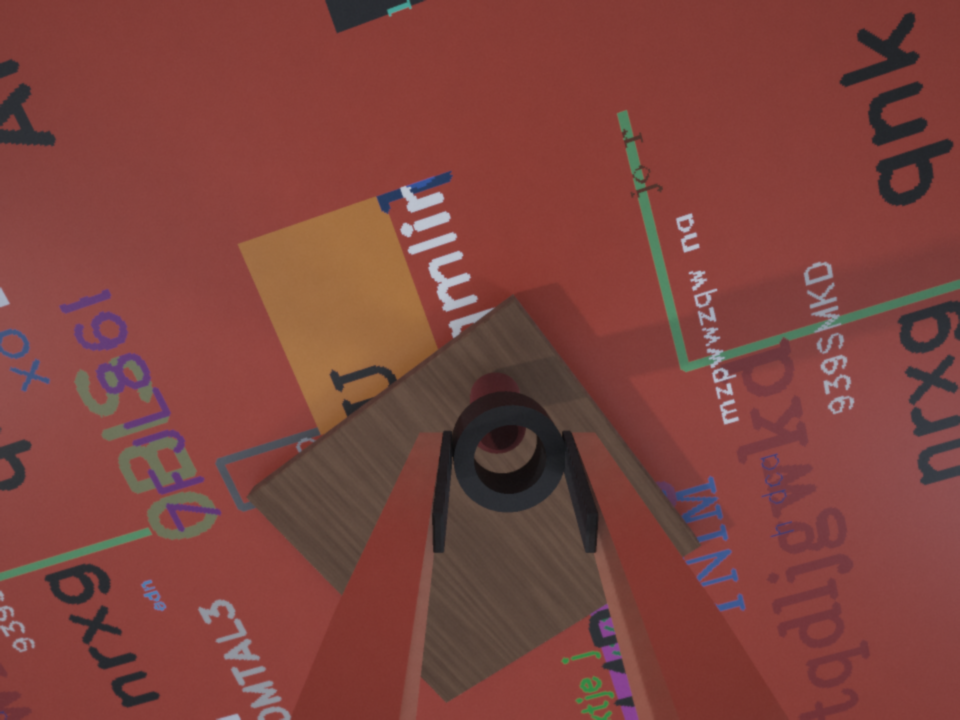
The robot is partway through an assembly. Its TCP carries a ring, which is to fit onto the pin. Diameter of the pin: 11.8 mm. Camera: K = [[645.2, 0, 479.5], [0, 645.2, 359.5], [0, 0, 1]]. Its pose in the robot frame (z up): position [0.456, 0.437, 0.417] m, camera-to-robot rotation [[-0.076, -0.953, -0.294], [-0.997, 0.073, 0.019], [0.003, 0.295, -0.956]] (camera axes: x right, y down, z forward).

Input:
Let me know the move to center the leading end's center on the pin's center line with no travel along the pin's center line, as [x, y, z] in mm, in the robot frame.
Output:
[0.9, 1.0, 0.0]
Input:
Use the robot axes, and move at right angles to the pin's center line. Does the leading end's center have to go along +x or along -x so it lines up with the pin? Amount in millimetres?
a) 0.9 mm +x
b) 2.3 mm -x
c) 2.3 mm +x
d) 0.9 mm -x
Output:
a
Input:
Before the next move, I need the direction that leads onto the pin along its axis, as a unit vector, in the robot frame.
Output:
[0.00, 0.00, -1.00]
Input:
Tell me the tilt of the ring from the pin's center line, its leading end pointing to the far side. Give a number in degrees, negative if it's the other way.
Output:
5
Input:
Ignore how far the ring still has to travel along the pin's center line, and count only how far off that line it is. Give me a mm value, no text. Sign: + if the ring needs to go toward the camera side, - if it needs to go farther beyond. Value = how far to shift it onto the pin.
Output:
0.9
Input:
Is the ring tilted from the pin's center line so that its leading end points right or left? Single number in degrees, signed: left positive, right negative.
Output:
5
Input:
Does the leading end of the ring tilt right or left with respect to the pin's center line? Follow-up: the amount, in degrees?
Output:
5° left
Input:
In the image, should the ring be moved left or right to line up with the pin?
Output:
Left
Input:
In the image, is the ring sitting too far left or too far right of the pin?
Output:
Right
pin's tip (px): [497, 431]
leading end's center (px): [503, 441]
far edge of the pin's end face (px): [499, 449]
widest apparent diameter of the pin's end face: 41 px
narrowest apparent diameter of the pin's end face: 37 px
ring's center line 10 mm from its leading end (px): [509, 458]
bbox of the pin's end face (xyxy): [477, 412, 518, 449]
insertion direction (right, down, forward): [0.00, -0.29, 0.96]
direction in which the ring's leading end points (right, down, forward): [-0.09, -0.20, 0.98]
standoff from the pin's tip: 3.3 mm
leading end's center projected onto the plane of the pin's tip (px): [502, 434]
